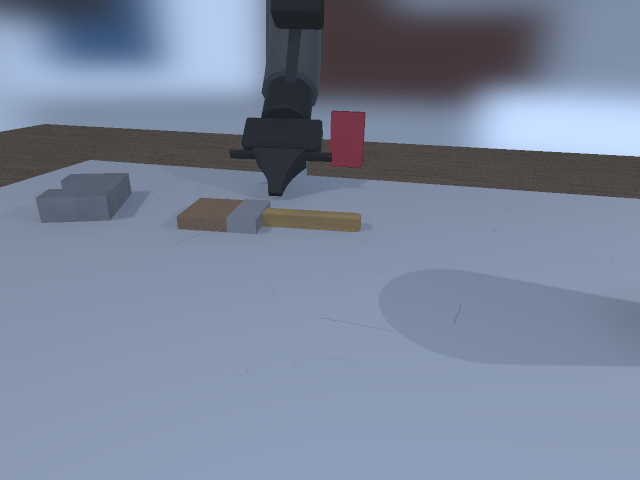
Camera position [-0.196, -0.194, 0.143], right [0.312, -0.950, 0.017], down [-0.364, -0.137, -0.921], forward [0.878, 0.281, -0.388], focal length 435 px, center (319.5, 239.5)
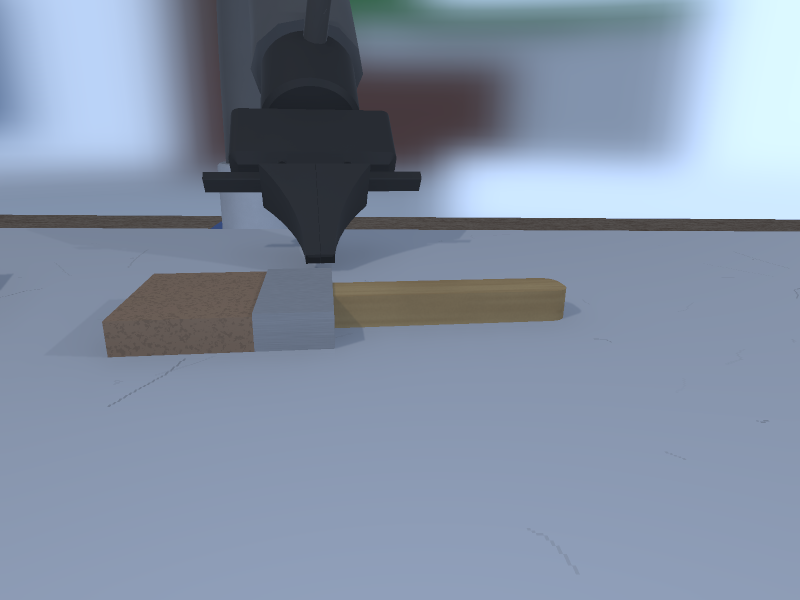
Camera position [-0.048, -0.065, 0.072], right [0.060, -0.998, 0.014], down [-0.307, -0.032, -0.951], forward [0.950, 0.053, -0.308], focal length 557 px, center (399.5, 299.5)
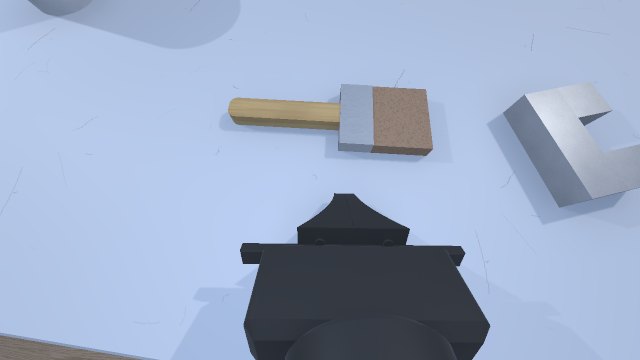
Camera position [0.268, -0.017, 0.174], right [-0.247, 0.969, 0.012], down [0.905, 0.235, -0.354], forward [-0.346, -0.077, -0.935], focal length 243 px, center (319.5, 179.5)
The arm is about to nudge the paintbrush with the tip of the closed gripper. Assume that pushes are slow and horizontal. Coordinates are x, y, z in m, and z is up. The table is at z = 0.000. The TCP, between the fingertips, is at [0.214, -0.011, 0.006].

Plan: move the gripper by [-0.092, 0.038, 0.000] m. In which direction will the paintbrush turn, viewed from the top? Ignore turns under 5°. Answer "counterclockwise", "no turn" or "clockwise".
counterclockwise

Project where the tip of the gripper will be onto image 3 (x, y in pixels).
[410, 105]

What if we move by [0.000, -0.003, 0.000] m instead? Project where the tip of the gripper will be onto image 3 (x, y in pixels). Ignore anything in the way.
[339, 196]
